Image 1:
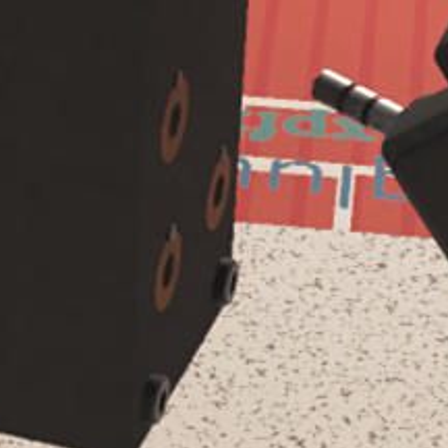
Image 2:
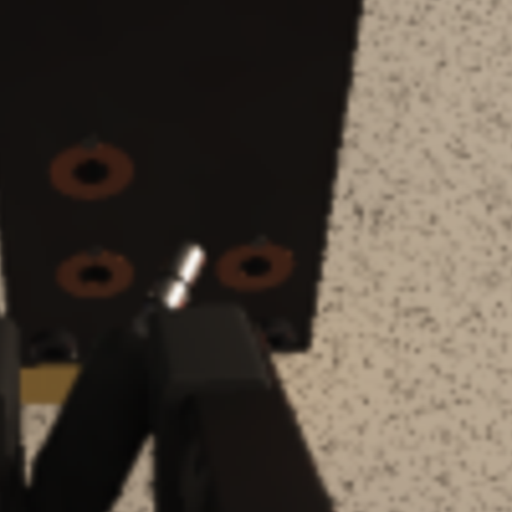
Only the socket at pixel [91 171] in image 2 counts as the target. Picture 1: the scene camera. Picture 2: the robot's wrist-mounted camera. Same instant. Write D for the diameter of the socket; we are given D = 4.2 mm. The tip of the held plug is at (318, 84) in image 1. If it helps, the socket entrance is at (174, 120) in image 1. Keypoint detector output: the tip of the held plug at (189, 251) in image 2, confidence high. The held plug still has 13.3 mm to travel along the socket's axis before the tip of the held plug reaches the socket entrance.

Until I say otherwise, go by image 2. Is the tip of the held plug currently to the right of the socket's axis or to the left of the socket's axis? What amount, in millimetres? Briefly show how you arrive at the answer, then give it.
Tip at (189, 251), socket at (91, 171)
Gap along the axis ≈ 13.3 mm
Pushed straight in, it lands at (179, 152)
Its miss has a component of 89.5 px right
Scale that way ≈ 9.29 px/mm
Offset = 89.5 / 9.29 = 9.6 mm
Final answer: 9.6 mm right

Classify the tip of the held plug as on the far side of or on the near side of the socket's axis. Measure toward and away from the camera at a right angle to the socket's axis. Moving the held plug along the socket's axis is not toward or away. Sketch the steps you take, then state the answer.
Image 2: tip at (189, 251), socket at (91, 171)
Image 1: tip at (318, 84), socket at (174, 120)
Let g be the gap along the axis, d the offset away from image 2's camera, and s the offset to the right in image 2
s ≈ 9.6 mm
In image 2 it looks 8.7 mm out along the axis: 0.76 g + 0.65 d - 0.02 s = 8.7
In image 1 it looks -6.8 mm across the axis (down is positive): 0.84 d - 0.54 s = -6.8
Solving: g = 13.3 mm, d = -1.9 mm
Final answer: Near side

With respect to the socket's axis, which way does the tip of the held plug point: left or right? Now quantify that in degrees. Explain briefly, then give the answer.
Tip at (189, 251)
30 mm back along its center line: (70, 490)
If it were straight, that would be at (215, 511)
The difference has a component of 143.4 px left
At about 10.85 px/mm, that's 143.4 / 10.85 = 13.2 mm
Its back end leans asin(13.2 / 30) = 26° that way, so its tip points right
Final answer: 26° right
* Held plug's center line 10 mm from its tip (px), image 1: (387, 119)
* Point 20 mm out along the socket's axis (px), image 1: (352, 156)
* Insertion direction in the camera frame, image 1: [-0.95, -0.24, 0.21]
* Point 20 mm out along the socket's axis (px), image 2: (100, 322)
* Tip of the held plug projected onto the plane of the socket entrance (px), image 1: (202, 61)

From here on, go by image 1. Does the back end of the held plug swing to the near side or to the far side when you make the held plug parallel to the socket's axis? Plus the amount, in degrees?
23° to the far side

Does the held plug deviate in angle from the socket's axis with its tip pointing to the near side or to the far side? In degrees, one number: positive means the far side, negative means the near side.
23
